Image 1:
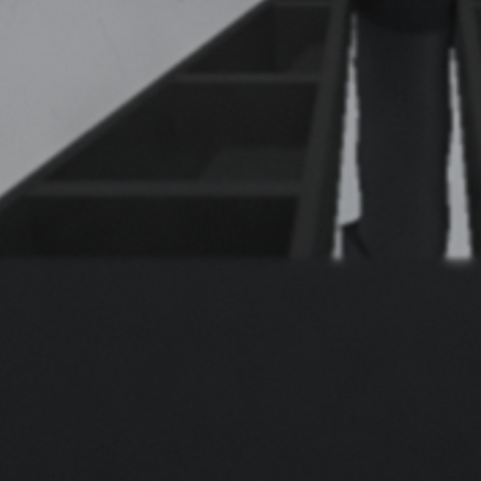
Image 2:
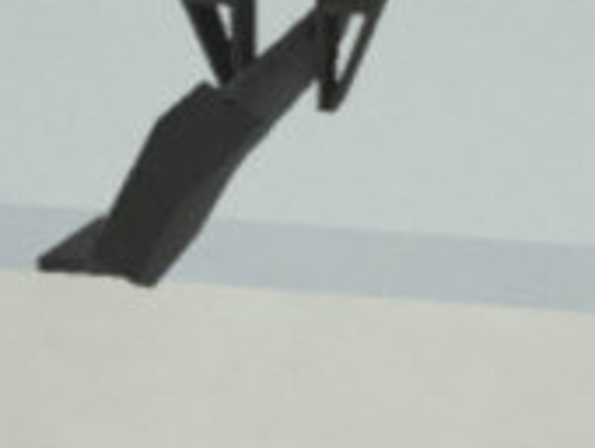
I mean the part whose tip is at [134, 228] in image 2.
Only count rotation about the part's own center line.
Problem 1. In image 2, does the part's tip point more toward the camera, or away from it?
toward
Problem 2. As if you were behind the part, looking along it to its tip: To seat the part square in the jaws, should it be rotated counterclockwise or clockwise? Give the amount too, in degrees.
clockwise, 30°
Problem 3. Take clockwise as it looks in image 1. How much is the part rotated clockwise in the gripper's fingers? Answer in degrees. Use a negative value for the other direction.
-30
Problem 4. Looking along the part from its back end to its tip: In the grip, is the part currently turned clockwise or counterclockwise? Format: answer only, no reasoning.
counterclockwise
